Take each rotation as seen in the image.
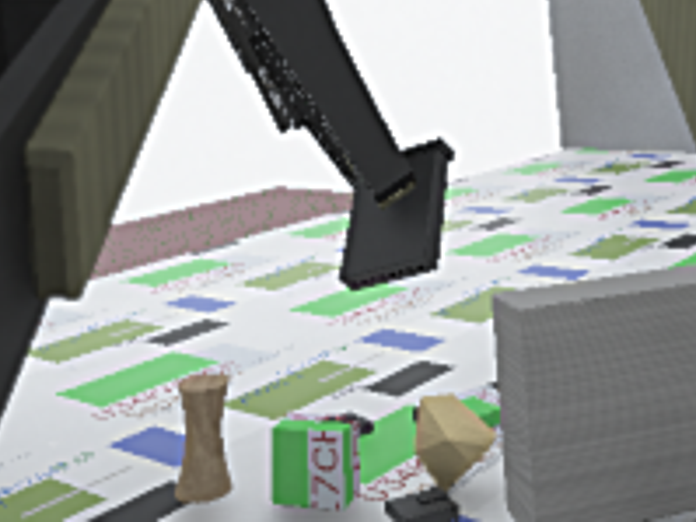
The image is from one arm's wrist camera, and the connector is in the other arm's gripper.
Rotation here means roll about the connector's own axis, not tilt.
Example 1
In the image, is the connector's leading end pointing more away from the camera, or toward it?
toward
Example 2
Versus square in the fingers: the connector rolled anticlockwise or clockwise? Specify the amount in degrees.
anticlockwise, 23 deg
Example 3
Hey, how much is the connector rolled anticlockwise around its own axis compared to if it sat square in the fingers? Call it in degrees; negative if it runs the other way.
23
